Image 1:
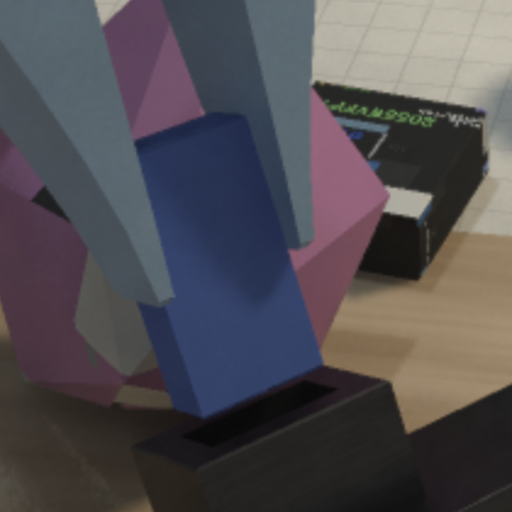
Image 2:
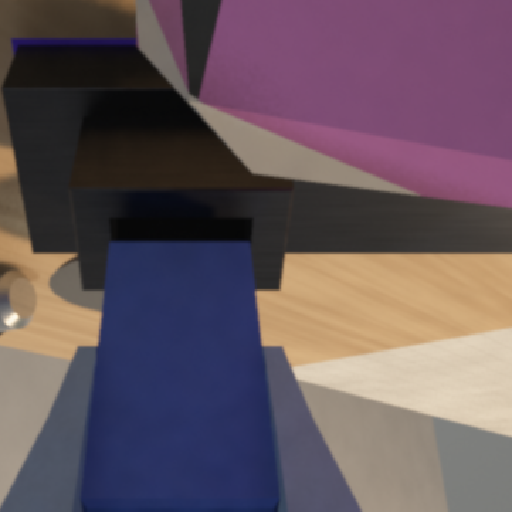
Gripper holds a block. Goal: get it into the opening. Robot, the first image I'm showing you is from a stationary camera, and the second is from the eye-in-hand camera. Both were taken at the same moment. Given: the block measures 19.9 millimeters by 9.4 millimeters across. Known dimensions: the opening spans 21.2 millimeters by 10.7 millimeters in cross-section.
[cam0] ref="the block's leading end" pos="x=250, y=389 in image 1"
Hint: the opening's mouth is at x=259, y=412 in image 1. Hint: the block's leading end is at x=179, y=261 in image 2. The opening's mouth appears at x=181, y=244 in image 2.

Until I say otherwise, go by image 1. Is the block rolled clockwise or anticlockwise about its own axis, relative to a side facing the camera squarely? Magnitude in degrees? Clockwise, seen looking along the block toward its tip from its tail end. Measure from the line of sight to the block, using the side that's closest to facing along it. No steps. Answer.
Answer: 23° anticlockwise
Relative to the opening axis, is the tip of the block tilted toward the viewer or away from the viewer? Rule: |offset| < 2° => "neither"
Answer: neither
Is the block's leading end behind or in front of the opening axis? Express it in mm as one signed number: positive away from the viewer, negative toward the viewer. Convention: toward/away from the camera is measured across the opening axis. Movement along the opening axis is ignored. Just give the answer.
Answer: -0.1
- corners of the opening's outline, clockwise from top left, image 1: x=178, y=436, x=304, y=379, x=339, y=389, x=212, y=447
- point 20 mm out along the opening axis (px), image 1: x=216, y=282
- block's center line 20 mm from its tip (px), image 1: x=206, y=257
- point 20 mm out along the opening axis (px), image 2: x=181, y=353
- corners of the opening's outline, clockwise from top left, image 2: x=109, y=218, x=253, y=218, x=249, y=268, x=113, y=268
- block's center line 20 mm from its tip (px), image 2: x=180, y=378
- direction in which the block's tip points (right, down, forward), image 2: [0.00, -0.62, 0.79]
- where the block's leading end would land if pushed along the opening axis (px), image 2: x=179, y=244
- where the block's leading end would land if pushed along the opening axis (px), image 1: x=258, y=413
